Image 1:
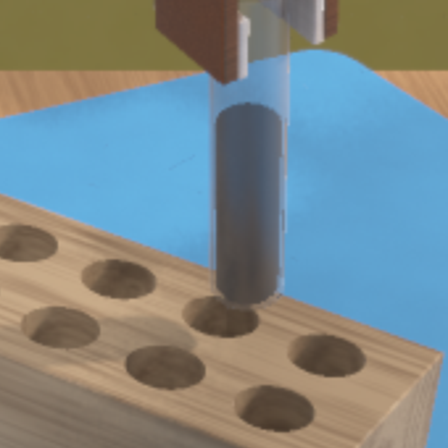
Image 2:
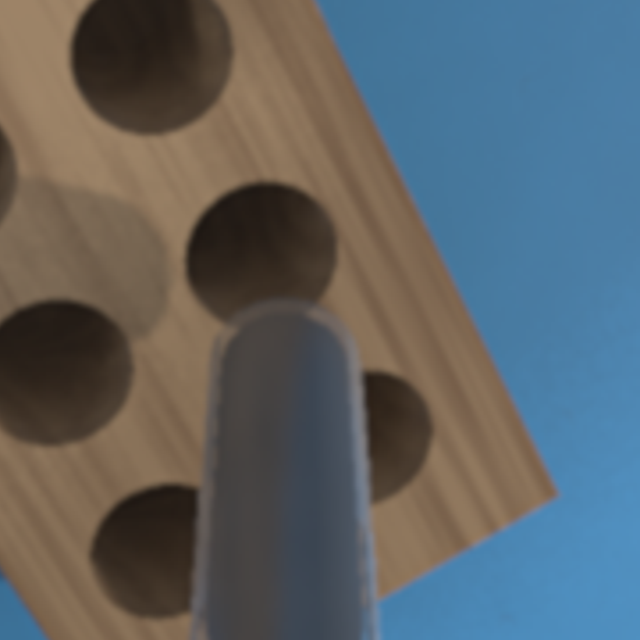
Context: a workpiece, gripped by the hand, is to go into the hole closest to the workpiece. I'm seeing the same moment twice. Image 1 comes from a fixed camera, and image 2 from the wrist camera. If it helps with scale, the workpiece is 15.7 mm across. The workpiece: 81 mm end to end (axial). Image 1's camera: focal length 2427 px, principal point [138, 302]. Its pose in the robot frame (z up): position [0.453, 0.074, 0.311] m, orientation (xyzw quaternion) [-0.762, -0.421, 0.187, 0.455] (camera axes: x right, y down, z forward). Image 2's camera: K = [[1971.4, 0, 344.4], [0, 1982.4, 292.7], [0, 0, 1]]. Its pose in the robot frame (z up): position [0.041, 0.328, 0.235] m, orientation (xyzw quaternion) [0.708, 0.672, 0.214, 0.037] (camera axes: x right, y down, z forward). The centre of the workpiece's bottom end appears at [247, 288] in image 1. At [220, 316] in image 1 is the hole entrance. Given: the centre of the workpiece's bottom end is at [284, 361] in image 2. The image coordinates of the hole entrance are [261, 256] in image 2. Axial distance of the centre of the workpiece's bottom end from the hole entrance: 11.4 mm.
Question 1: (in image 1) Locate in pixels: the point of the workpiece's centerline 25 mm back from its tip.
[247, 200]

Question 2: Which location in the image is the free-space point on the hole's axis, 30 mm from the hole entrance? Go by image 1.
[237, 196]

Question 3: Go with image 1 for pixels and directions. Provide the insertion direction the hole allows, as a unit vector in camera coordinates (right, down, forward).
[-0.10, 0.85, 0.52]

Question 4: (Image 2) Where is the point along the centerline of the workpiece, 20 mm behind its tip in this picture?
[284, 463]

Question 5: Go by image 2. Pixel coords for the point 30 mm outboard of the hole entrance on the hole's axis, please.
[330, 360]

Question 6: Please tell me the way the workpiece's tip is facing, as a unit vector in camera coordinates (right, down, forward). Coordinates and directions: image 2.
[-0.03, -0.45, 0.89]

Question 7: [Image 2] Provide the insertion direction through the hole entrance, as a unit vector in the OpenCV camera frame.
[-0.25, -0.34, 0.91]

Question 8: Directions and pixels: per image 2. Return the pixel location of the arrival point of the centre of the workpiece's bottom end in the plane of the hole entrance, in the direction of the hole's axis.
[260, 322]

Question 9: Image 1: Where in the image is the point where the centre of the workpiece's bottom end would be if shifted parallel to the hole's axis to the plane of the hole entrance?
[240, 333]

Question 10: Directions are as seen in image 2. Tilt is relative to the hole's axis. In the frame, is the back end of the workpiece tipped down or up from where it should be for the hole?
down

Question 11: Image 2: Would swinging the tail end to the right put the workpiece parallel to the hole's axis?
Yes

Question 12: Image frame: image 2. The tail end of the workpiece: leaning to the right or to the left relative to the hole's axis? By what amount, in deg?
13° left

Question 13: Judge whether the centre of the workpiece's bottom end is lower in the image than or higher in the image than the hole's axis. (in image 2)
Lower

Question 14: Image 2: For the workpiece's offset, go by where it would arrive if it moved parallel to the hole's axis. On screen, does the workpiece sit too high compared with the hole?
No
